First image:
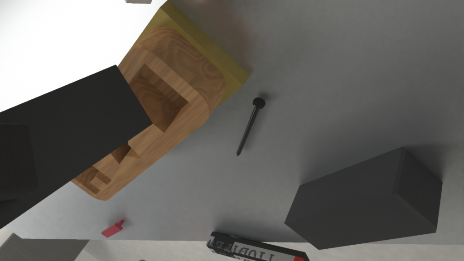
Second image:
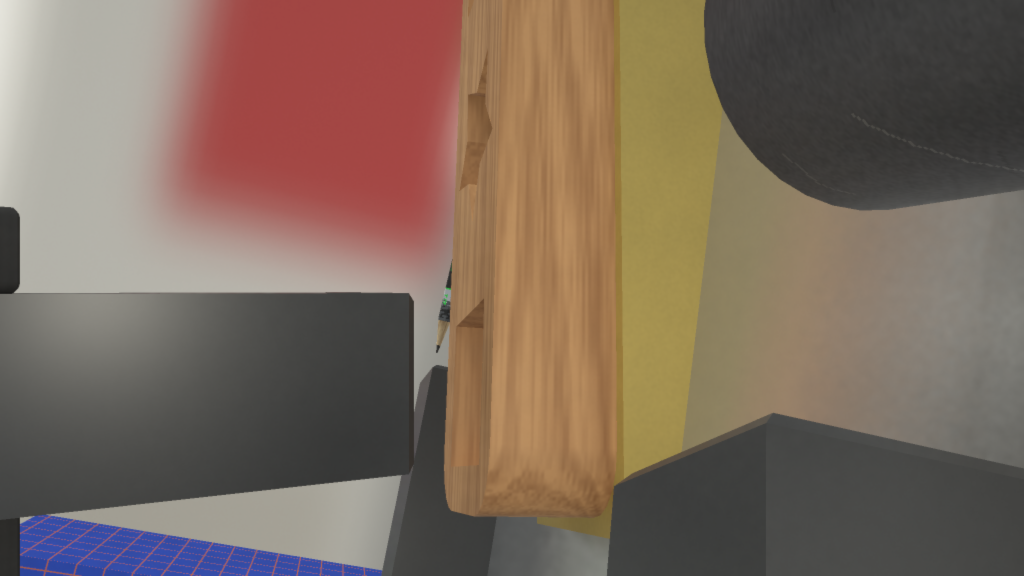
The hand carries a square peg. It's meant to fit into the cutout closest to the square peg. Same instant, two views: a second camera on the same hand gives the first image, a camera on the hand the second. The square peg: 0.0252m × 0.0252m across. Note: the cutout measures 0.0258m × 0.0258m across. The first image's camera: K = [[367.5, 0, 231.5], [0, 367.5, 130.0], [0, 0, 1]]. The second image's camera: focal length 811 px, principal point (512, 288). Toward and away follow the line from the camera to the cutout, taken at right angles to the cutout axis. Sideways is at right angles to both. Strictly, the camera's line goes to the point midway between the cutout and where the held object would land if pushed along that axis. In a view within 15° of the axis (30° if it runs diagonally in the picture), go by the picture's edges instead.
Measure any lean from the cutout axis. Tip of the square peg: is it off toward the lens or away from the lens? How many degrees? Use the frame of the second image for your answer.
Away from the lens, 14°
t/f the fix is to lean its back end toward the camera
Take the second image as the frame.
false
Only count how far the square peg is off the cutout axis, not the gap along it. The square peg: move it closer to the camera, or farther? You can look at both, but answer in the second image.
Farther
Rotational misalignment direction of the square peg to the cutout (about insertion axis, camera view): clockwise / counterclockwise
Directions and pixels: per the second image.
clockwise
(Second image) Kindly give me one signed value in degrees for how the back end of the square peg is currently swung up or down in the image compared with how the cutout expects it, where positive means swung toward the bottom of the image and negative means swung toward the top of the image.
+6°
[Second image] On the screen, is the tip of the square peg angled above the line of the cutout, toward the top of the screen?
Yes
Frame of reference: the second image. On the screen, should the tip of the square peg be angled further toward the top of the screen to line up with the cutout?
No
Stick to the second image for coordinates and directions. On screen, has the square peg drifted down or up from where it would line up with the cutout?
Up
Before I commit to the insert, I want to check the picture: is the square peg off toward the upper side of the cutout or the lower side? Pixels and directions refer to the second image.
It's off toward the upper side in the picture.
